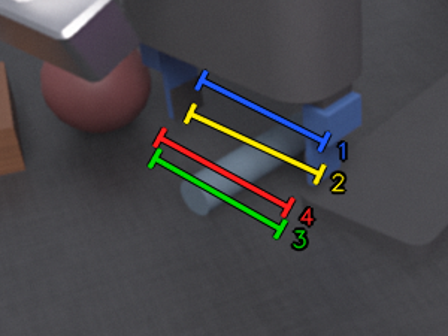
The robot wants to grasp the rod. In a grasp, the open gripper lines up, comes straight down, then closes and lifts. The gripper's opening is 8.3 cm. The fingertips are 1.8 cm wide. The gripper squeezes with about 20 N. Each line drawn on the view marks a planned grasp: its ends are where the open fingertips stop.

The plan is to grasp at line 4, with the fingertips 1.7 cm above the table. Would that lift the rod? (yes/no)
no
